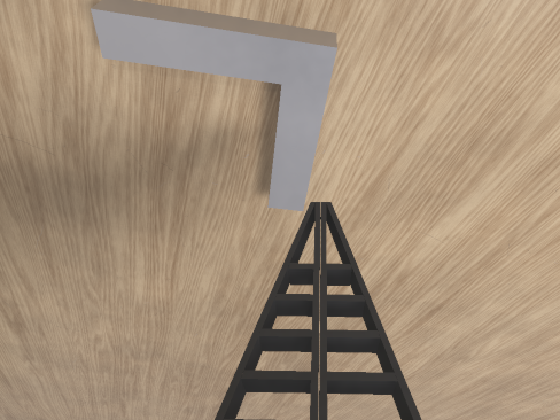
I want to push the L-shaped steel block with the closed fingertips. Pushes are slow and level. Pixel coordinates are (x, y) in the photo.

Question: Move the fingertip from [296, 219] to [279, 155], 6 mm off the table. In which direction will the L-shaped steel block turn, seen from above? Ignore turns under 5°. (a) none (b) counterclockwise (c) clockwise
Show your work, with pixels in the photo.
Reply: In the photo, it goes mostly up.
The center of mass is at [259, 98].
The push's line passes through the center of mass.
Pushing up, through the center of mass, slides it with almost no turn.
Answer: a
